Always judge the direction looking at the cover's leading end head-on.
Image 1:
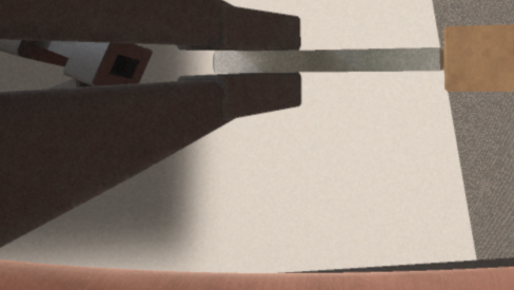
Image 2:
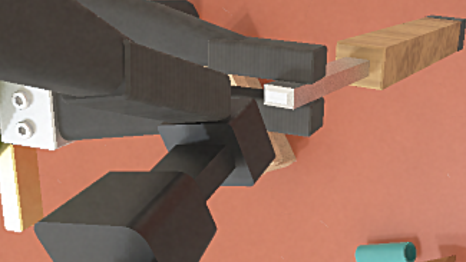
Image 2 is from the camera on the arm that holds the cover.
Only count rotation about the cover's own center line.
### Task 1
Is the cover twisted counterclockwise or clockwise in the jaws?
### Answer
counterclockwise
